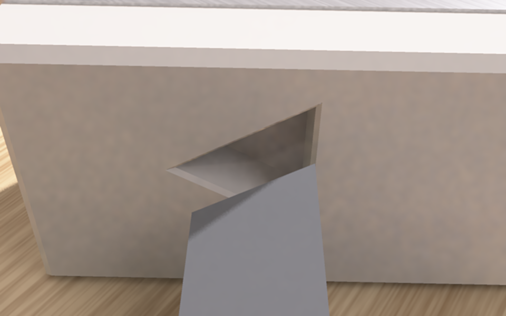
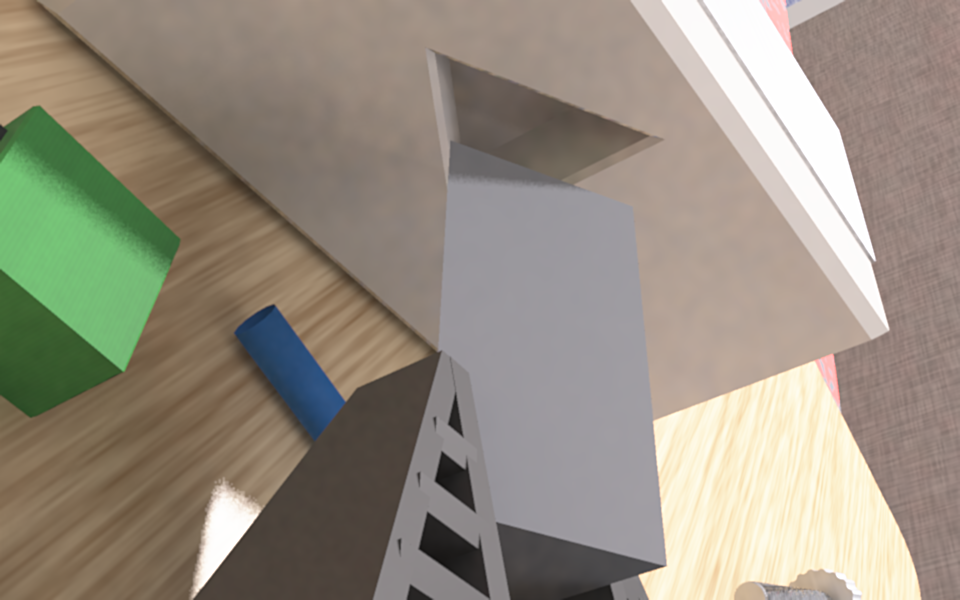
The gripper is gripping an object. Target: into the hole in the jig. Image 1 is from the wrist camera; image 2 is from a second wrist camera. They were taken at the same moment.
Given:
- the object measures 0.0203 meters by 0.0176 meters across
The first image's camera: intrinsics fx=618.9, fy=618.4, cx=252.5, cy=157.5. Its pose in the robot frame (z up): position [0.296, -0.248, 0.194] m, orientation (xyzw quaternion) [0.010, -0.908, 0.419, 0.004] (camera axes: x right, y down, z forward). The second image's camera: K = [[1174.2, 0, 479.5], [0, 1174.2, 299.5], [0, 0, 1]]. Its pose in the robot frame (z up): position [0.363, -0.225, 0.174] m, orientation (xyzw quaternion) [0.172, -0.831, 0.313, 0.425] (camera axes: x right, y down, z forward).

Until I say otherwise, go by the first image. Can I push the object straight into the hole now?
Yes. It's lined up and straight, so slide it straight in.
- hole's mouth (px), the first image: (264, 172)
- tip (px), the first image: (270, 214)
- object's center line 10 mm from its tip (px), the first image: (270, 266)
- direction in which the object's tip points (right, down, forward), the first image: [0.01, -0.65, 0.76]
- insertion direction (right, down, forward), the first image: [0.01, -0.65, 0.76]
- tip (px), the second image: (518, 212)
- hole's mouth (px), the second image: (515, 148)
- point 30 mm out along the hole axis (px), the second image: (515, 366)
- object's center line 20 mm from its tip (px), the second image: (518, 364)
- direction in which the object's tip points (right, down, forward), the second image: [0.02, -0.74, 0.67]
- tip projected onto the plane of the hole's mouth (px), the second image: (517, 154)
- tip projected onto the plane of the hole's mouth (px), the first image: (269, 173)
